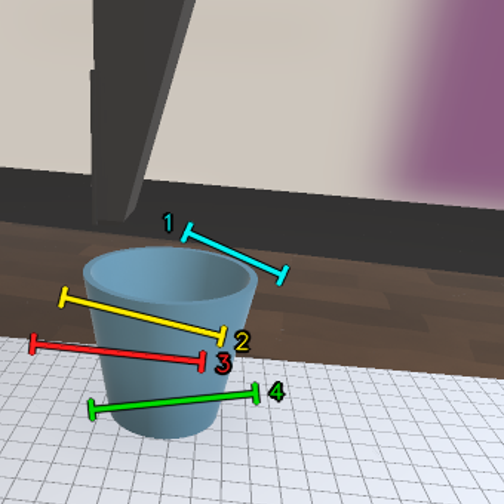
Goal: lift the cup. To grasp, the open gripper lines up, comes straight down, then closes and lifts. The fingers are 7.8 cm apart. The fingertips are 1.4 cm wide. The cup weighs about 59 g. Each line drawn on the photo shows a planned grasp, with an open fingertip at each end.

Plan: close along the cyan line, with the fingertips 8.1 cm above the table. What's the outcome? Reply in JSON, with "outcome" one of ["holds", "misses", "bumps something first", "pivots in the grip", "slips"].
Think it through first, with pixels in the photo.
Open fingertips: (187, 232) and (282, 275)
Way in: clear.
Between the pads: nothing. They close 0.5 cm short of it.
Answer: {"outcome": "misses"}
